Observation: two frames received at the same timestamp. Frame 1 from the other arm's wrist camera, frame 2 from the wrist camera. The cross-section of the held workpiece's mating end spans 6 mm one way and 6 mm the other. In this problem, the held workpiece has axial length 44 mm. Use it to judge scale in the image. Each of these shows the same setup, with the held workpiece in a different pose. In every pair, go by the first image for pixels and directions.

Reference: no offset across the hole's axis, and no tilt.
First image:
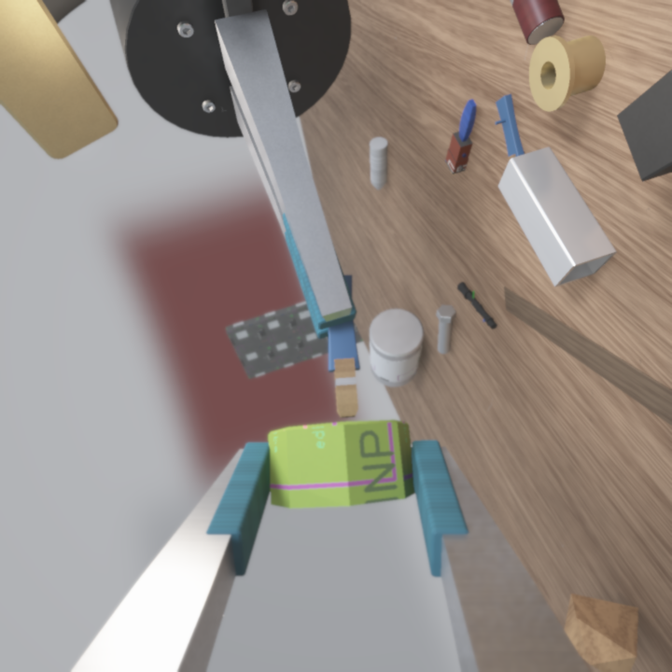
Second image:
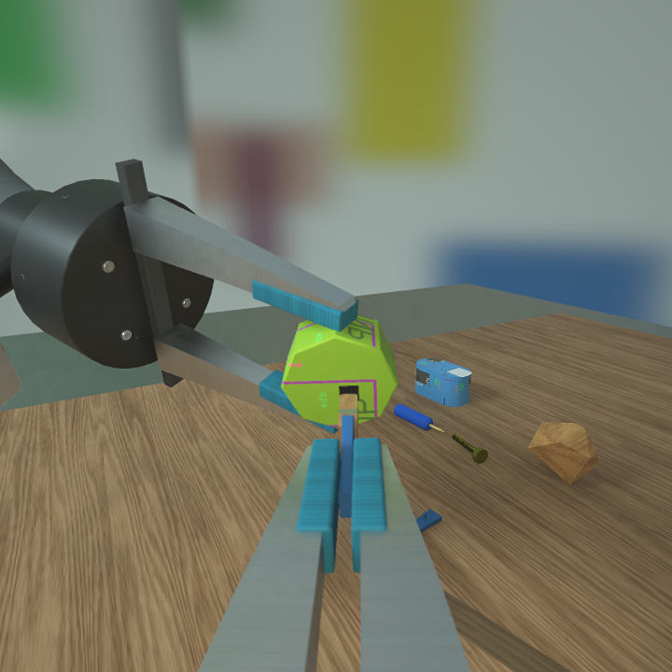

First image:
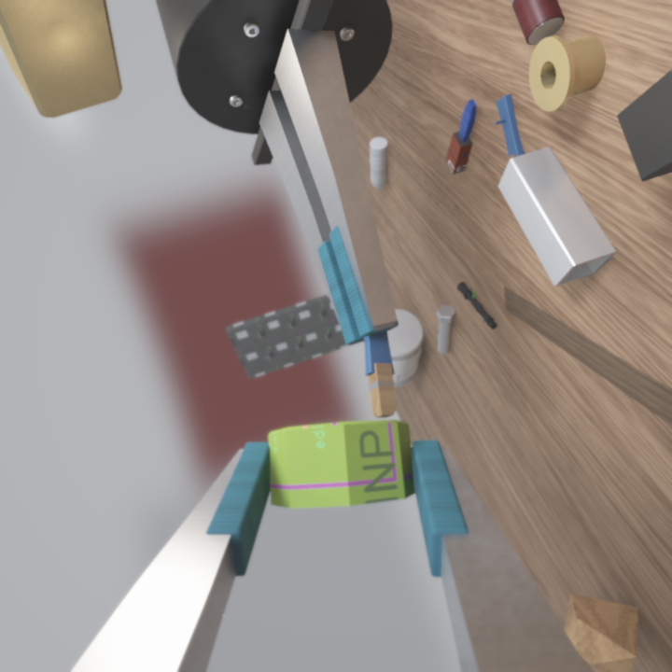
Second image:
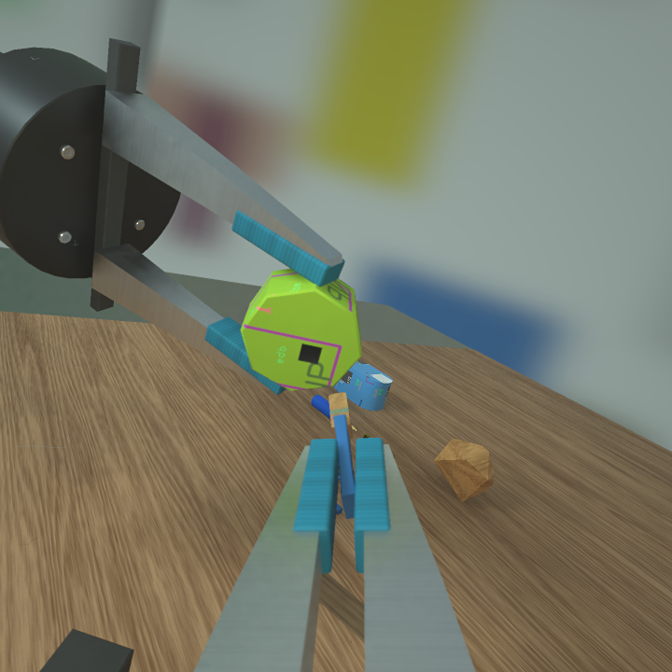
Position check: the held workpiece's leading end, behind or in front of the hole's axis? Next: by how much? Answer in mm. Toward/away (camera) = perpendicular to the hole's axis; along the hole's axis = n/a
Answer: 14.2 mm behind

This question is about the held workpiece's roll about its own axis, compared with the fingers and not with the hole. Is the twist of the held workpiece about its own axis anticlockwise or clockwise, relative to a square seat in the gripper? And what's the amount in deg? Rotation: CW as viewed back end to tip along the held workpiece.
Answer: 6° anticlockwise

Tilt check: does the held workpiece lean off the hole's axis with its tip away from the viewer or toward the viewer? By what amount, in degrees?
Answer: 4° toward

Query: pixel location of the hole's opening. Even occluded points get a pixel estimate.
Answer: (348, 426)

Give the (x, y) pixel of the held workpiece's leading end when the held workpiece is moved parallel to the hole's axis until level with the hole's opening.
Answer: (385, 426)

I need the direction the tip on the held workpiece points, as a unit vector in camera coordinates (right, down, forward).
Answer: [0.07, 0.94, -0.32]

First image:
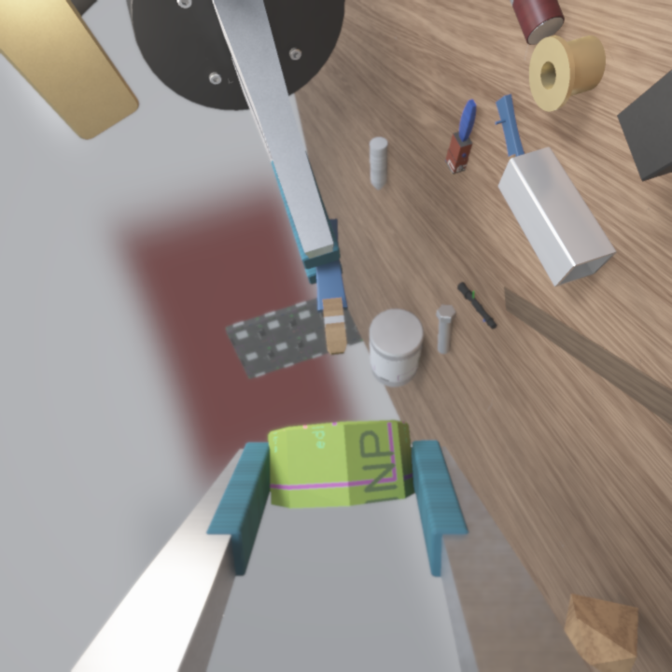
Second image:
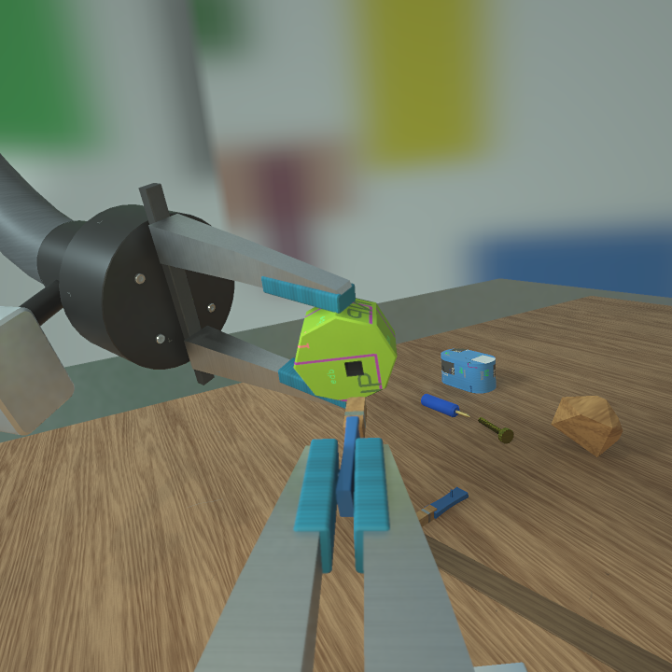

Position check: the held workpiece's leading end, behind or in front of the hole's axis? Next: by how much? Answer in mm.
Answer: 2.0 mm behind

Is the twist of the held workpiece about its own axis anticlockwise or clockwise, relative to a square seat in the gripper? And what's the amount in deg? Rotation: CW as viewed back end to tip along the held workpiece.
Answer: 5° anticlockwise

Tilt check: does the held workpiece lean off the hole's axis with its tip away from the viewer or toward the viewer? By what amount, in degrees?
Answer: 3° away

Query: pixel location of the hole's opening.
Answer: (348, 426)

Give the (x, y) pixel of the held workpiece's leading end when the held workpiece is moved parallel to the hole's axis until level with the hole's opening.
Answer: (343, 427)

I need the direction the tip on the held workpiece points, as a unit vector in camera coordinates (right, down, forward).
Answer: [0.11, 0.97, -0.20]

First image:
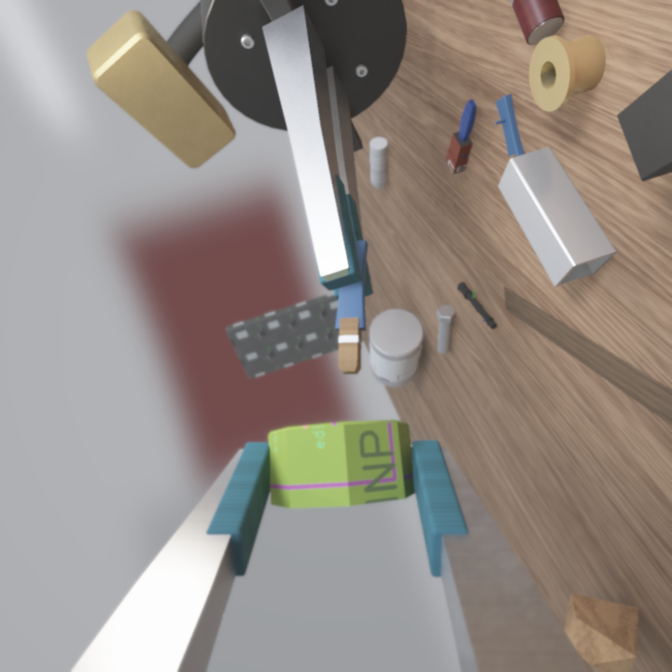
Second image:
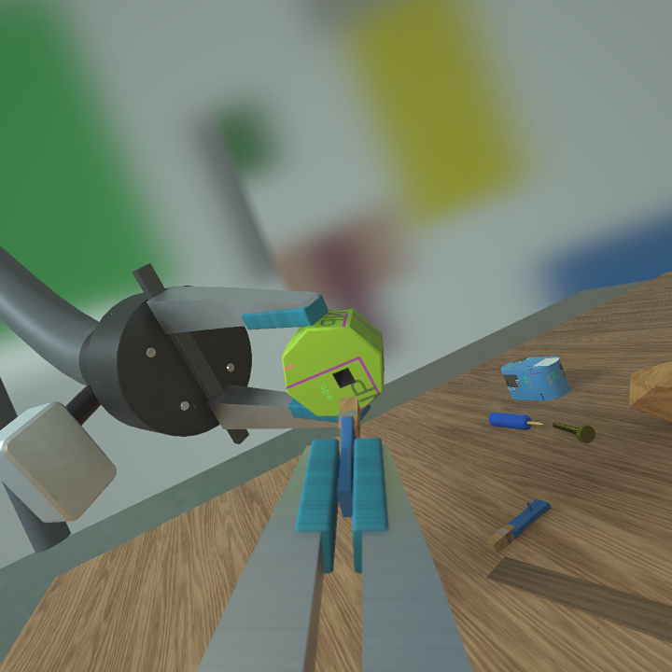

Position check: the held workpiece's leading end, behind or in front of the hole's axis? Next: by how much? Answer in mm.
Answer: 3.4 mm behind

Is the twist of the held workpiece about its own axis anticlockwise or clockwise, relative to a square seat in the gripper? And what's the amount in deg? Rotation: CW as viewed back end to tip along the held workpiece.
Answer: 7° anticlockwise

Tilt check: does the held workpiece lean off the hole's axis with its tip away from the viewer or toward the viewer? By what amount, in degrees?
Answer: 1° toward

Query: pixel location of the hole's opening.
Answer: (348, 426)

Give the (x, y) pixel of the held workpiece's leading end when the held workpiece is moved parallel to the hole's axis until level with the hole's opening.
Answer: (353, 426)

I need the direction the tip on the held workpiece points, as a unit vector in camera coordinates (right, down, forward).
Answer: [-0.04, 0.96, -0.27]

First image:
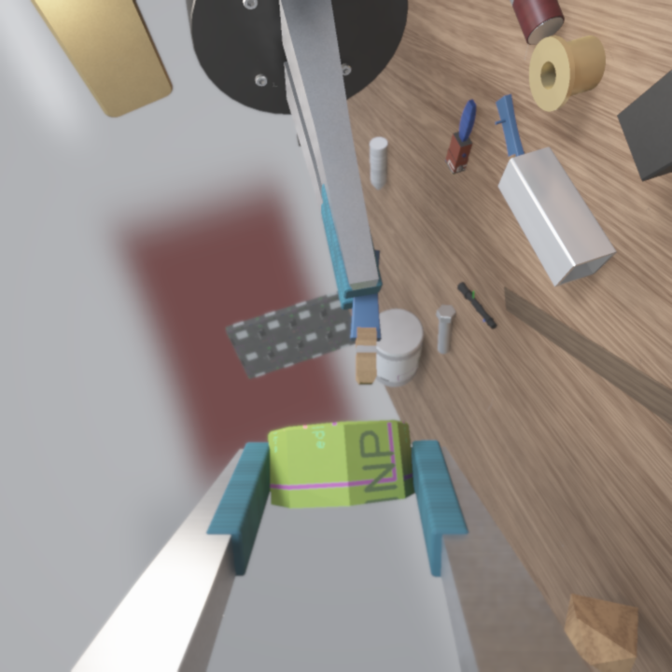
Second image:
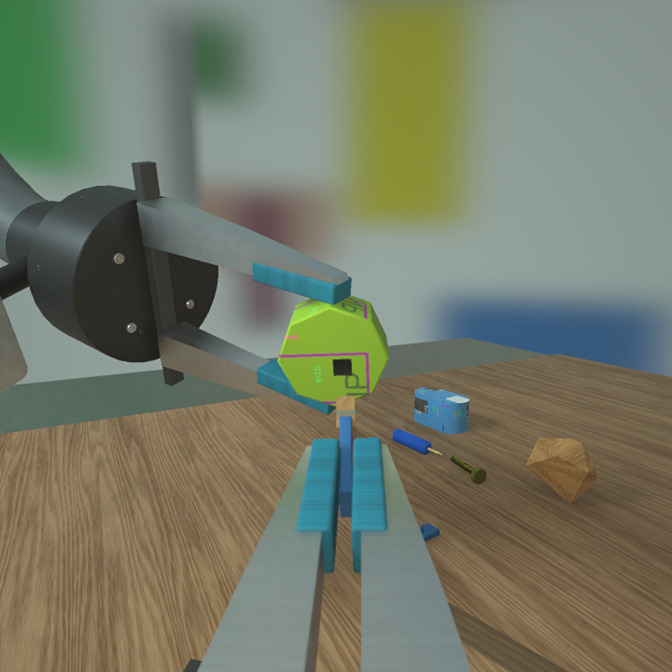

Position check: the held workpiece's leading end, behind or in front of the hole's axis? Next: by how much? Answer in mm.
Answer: 1.9 mm behind

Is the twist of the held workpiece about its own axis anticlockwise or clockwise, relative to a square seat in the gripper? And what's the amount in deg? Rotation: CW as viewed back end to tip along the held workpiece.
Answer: 0°

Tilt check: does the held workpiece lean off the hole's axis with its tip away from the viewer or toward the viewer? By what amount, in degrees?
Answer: 2° toward

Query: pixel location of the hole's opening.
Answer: (348, 426)

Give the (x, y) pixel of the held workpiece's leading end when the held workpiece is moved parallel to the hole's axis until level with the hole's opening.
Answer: (369, 425)

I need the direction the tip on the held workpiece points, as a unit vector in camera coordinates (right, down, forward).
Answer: [-0.01, 0.96, -0.28]
